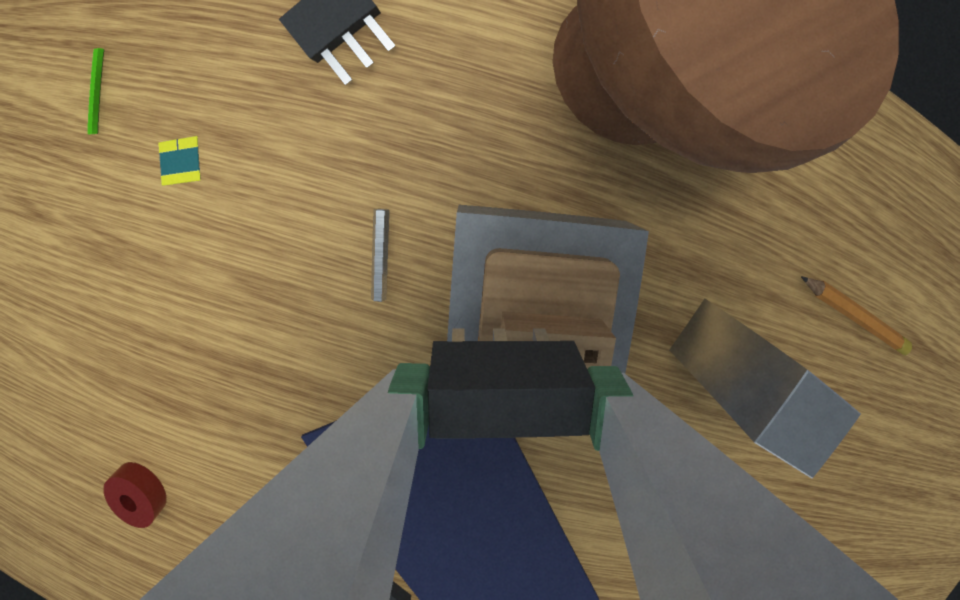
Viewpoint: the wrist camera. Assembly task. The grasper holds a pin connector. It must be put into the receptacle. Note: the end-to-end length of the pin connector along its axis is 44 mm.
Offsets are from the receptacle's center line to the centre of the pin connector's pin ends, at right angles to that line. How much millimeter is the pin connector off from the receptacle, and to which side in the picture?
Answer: 17 mm to the left

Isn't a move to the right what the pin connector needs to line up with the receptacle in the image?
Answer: Yes

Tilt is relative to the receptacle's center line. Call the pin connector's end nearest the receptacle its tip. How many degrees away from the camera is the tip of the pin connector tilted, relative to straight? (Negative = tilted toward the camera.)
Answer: -5°

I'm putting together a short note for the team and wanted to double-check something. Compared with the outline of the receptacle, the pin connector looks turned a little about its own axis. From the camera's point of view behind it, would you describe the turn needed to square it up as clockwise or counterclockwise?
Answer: Clockwise

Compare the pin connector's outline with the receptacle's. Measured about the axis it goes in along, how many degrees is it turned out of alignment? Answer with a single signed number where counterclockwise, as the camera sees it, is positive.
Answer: +4 degrees

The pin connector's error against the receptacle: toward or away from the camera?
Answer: Toward
